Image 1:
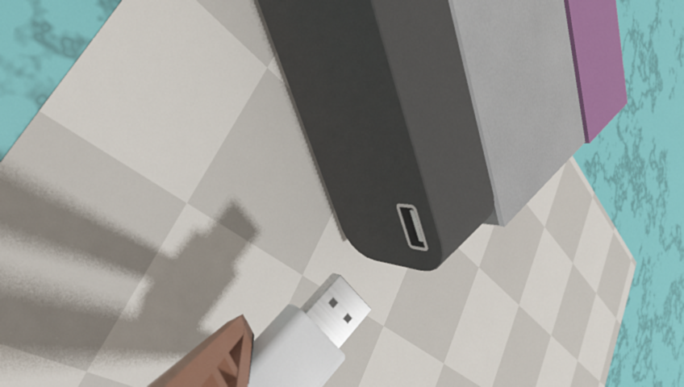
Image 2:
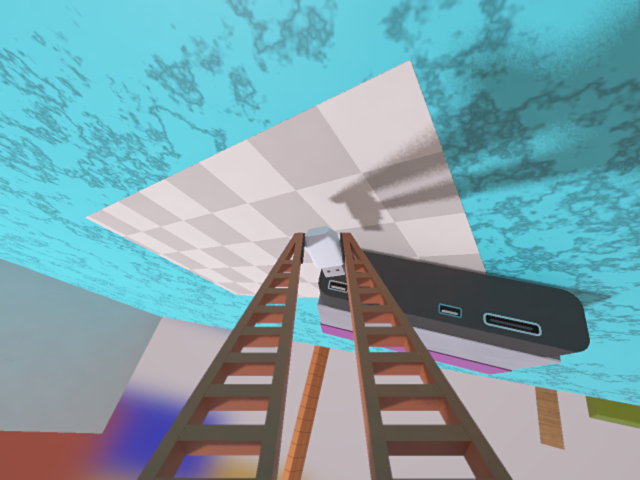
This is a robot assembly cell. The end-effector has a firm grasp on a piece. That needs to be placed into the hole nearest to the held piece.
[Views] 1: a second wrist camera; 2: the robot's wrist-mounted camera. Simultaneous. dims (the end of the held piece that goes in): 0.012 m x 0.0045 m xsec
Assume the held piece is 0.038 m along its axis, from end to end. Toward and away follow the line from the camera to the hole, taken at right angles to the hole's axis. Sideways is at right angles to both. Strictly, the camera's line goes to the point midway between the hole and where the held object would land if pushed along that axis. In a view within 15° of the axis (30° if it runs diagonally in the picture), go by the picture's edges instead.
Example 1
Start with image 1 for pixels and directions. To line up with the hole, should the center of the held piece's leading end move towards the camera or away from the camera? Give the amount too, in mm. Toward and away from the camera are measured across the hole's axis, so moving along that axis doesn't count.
Away, 0.4 mm
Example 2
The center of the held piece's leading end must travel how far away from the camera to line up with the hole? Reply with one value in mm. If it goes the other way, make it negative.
0.4
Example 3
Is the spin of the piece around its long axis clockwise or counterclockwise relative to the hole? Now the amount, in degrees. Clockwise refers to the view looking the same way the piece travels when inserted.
Counterclockwise, 14.6°
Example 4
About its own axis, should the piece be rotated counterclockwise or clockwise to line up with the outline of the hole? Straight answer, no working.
Clockwise
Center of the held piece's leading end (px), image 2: (335,273)
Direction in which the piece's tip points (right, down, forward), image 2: [0.28, 0.65, 0.71]
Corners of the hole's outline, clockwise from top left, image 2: (330,281), (348,284), (346,291), (328,287)
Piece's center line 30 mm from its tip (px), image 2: (321,240)
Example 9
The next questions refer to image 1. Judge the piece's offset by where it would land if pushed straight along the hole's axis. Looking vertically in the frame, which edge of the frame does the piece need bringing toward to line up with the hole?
The top edge
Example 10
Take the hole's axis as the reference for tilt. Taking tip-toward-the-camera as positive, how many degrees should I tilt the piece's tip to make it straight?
-16.7 degrees
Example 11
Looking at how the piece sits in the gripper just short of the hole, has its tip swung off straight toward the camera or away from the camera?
Its tip has swung 16.7° toward the camera.
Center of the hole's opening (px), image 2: (338,286)
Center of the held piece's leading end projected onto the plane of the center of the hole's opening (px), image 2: (336,288)
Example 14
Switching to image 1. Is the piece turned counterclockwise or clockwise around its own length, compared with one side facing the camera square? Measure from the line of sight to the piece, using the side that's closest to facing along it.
Clockwise
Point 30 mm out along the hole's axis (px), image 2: (338,269)
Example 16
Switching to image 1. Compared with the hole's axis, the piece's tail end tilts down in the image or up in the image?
Down
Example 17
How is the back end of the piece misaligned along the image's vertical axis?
Tilted down
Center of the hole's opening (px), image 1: (412,227)
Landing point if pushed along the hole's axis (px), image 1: (418,232)
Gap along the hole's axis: 26.6 mm
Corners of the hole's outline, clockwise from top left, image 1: (399,206), (413,207), (425,248), (411,245)
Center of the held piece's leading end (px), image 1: (352,290)
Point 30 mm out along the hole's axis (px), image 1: (336,292)
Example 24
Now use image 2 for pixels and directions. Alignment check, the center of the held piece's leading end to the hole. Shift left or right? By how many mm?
Right, 1.7 mm
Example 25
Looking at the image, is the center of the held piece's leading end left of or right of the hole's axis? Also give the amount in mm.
Left, 1.7 mm
